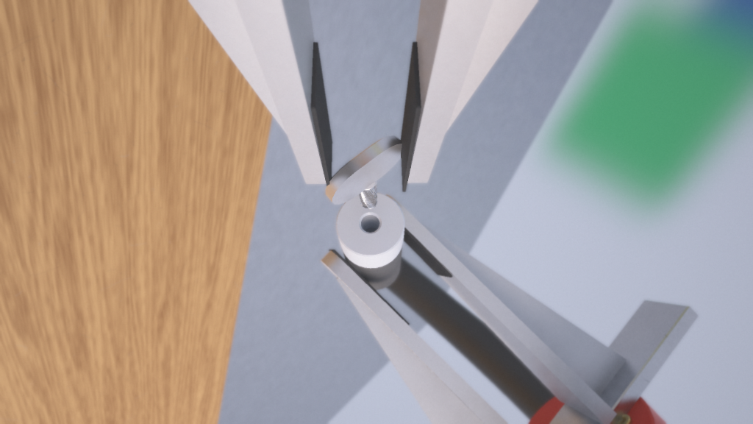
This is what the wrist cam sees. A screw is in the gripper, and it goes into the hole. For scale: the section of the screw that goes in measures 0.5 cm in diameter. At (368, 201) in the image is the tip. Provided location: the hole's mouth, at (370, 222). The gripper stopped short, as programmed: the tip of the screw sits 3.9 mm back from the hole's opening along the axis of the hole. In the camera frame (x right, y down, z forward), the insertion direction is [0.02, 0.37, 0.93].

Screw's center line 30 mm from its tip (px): (364, 161)
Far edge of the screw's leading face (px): (368, 193)

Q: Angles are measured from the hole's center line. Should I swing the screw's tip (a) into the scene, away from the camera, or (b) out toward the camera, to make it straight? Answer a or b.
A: b

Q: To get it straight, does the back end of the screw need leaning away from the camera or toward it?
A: Away from the camera
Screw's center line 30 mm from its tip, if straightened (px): (364, 150)
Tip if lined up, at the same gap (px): (369, 218)

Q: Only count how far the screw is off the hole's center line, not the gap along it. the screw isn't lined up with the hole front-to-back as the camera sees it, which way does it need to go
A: forward, toward the camera

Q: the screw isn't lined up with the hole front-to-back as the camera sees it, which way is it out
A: back, away from the camera
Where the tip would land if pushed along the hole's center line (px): (369, 206)
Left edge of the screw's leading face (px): (360, 202)
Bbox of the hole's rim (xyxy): [360, 214, 379, 231]
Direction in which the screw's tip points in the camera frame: [0.02, 0.28, 0.96]
